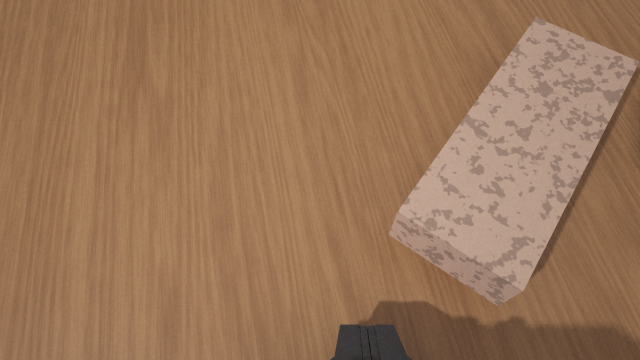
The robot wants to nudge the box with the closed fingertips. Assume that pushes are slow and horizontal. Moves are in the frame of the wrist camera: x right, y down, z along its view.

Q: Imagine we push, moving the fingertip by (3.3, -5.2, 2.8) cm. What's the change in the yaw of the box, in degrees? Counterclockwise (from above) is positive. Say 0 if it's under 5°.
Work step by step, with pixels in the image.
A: The push goes from (365, 346) to (446, 176).
In the image, it goes mostly up.
The center of mass is at (519, 144).
The push's line passes left of the center of mass.
Pushing up, left of the center of mass, turns it clockwise.
Answer: -9

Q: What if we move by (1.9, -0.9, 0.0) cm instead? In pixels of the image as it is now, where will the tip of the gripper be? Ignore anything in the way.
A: (429, 315)

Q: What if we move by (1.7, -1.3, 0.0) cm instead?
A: (420, 302)

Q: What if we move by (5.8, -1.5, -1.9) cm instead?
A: (599, 317)

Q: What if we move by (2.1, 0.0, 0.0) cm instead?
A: (436, 346)
